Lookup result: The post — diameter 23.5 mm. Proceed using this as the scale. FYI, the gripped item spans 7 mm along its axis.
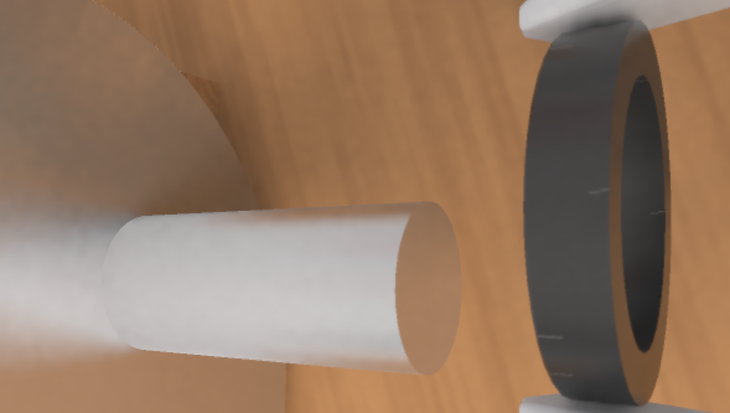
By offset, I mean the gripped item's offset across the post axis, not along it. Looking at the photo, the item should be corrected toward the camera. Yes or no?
No

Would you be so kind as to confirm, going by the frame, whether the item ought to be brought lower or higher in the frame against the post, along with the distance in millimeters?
Lower, 8.4 mm

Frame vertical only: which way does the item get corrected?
Toward the bottom

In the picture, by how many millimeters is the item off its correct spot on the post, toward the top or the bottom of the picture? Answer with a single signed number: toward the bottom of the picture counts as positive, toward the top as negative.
-8.4 mm
